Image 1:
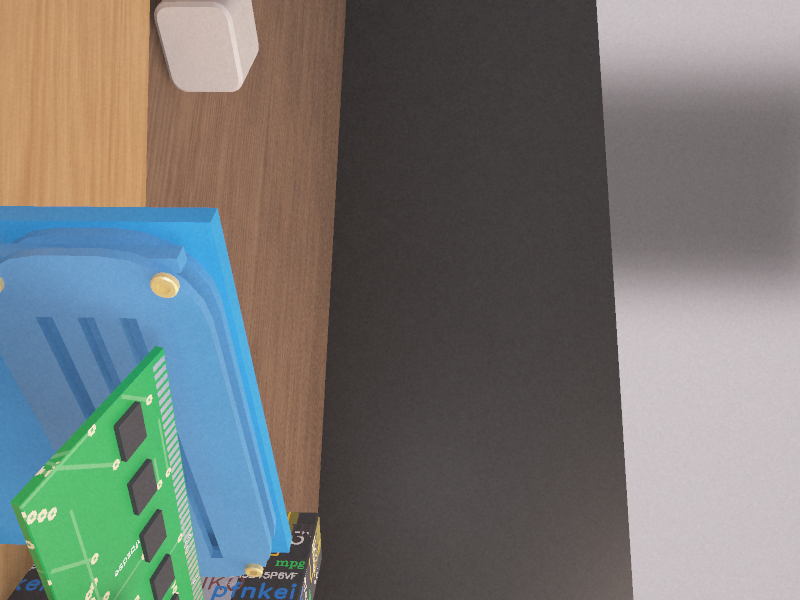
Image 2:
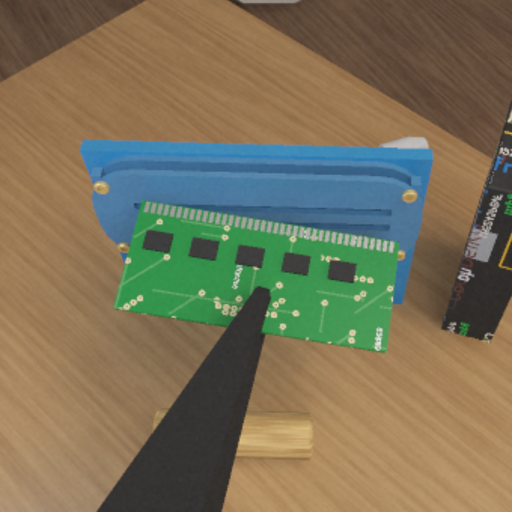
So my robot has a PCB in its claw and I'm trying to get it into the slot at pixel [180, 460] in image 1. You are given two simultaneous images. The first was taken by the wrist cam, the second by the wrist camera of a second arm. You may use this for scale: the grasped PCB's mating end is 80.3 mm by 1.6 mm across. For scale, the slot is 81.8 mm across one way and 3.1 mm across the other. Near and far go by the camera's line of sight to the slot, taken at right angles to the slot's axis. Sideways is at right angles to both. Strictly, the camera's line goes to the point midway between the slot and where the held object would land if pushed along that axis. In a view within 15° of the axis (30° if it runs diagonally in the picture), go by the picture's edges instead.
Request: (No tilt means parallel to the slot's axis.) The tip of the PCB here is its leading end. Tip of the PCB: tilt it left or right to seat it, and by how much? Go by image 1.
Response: Left by 13.8°
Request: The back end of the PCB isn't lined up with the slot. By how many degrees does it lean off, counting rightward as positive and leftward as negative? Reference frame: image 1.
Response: -13.8°
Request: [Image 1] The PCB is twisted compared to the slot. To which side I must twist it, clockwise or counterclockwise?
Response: Counterclockwise
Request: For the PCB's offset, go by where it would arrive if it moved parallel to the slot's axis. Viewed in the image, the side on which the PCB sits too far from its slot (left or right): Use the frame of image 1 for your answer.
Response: Right
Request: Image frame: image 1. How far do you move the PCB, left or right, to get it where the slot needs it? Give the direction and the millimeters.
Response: 3 mm left
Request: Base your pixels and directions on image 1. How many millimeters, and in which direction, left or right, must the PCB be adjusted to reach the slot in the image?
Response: 3 mm, left
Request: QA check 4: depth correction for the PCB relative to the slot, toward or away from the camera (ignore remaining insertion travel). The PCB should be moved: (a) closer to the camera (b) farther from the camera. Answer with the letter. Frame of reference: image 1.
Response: a
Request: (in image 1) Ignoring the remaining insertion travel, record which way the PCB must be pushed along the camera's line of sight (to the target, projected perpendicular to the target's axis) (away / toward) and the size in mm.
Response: Toward, 2 mm
